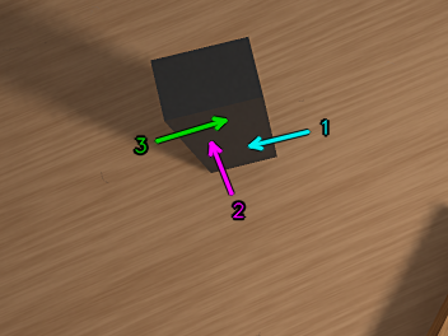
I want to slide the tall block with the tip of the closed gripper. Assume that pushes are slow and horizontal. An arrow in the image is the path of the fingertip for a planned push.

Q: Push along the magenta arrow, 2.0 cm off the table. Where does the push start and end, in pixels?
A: From [231, 193] to [211, 143]

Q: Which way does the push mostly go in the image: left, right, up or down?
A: up

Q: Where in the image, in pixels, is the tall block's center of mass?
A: [226, 118]

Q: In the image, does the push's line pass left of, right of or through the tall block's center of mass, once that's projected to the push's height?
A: Left of it

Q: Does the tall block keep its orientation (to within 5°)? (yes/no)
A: no
